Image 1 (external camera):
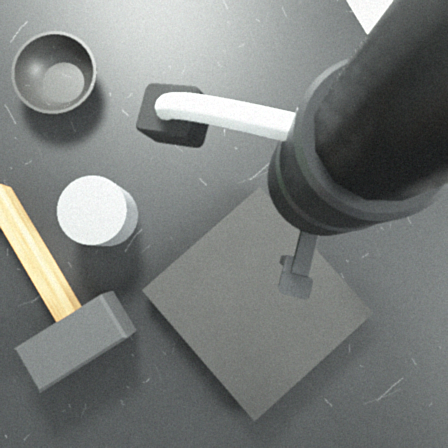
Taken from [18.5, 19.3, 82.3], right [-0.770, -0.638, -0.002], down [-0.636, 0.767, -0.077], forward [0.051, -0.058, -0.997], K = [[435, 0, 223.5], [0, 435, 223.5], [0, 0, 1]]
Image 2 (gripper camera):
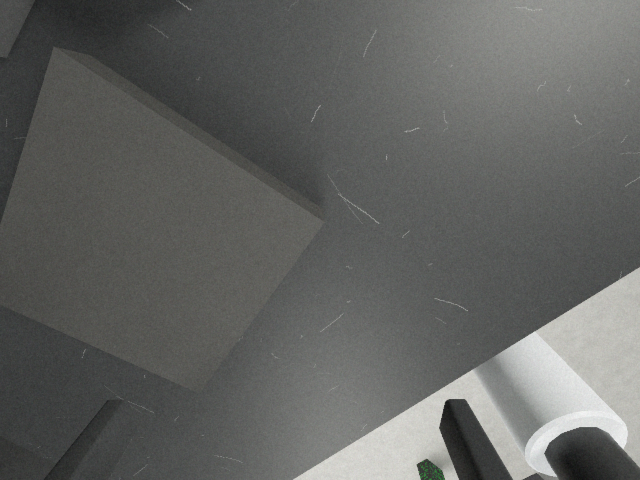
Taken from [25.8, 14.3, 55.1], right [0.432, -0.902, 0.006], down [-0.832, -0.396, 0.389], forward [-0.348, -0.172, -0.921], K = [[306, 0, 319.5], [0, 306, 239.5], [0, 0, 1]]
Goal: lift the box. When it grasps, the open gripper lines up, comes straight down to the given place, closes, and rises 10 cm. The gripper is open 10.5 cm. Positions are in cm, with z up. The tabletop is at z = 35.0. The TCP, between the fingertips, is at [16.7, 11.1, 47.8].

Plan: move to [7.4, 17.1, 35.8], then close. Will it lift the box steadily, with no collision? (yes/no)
no

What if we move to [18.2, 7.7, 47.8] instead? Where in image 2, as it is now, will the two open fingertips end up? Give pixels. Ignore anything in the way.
[242, 418] and [547, 418]

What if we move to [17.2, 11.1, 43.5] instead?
[187, 324] and [413, 324]

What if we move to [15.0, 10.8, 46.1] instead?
[155, 407] and [410, 406]
